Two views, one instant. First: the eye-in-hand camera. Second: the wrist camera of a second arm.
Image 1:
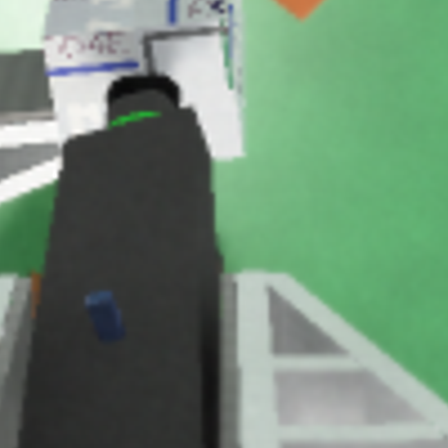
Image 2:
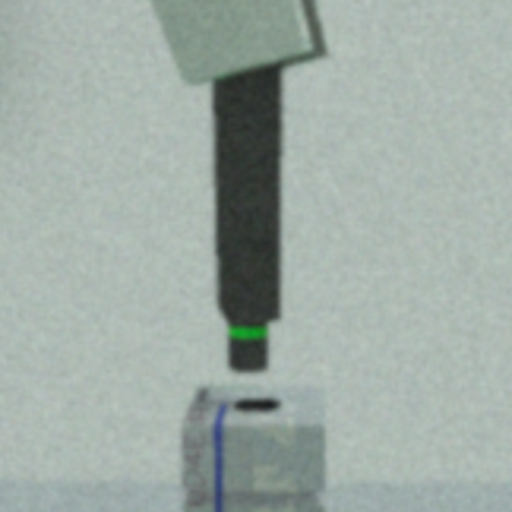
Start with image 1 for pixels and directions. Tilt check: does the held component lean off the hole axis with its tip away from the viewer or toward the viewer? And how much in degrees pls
0 degrees
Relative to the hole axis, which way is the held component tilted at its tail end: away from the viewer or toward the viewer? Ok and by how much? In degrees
0 degrees
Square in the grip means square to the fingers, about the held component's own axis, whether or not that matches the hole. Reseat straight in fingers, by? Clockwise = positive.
+16°
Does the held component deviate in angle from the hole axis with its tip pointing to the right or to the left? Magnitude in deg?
Left, 1 degree
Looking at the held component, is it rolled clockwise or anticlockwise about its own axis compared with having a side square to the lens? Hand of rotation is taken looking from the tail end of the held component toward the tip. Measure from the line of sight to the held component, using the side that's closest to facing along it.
Anticlockwise
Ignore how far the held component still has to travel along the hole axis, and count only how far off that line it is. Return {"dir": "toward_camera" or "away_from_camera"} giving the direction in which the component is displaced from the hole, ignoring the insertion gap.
{"dir": "toward_camera"}
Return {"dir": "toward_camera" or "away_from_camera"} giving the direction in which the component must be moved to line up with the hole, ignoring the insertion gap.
{"dir": "away_from_camera"}
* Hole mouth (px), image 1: [143, 97]
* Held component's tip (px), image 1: [140, 112]
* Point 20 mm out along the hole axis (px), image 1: [130, 238]
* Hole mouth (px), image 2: [257, 405]
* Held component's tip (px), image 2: [248, 367]
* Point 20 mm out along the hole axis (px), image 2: [255, 201]
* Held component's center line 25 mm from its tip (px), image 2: [246, 110]
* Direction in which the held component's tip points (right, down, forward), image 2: [0.00, 0.99, 0.10]
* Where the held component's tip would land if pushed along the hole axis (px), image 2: [248, 405]
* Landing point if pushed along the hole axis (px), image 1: [142, 88]
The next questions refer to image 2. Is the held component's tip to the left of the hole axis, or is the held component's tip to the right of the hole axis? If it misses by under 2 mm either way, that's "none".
none
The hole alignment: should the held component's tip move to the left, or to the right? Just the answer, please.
Right
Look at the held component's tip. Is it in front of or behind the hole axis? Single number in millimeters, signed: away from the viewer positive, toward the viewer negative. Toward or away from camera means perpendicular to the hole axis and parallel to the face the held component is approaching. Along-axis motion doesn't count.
0.1
